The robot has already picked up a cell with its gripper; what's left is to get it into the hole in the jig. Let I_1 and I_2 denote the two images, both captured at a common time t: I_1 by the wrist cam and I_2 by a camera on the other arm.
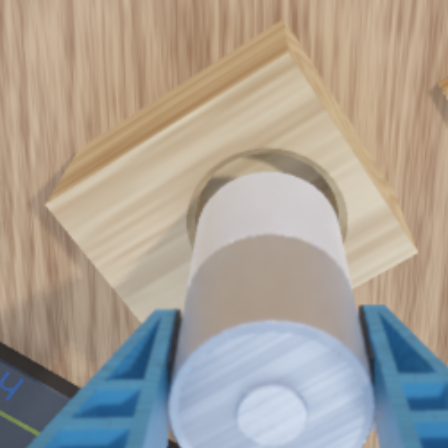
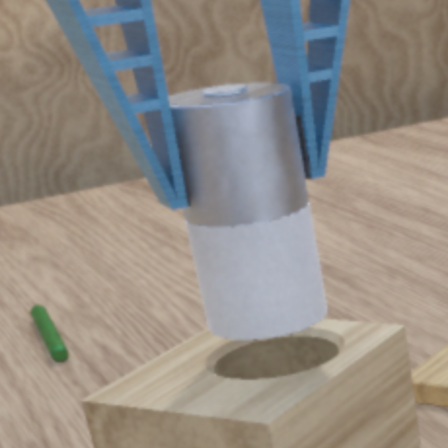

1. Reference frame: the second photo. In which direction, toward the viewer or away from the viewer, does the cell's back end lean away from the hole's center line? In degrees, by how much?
0°

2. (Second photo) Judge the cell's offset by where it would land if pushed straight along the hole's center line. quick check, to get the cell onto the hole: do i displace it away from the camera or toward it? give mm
toward the camera, 1.1 mm

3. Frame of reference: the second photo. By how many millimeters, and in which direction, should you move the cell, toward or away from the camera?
1.1 mm toward the camera
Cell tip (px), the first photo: [268, 237]
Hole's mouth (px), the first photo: [267, 223]
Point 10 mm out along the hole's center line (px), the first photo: [267, 242]
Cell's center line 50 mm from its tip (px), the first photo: [271, 369]
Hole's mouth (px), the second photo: [275, 352]
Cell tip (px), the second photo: [268, 319]
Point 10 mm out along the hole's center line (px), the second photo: [269, 318]
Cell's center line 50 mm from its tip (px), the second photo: [233, 137]
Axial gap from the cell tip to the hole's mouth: 9.5 mm
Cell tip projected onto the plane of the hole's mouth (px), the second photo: [274, 350]
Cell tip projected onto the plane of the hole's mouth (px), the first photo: [267, 219]

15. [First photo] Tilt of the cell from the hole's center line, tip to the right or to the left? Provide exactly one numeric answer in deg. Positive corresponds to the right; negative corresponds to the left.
0

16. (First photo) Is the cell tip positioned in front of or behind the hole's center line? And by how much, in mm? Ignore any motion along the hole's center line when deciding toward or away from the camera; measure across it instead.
In front, 1.1 mm
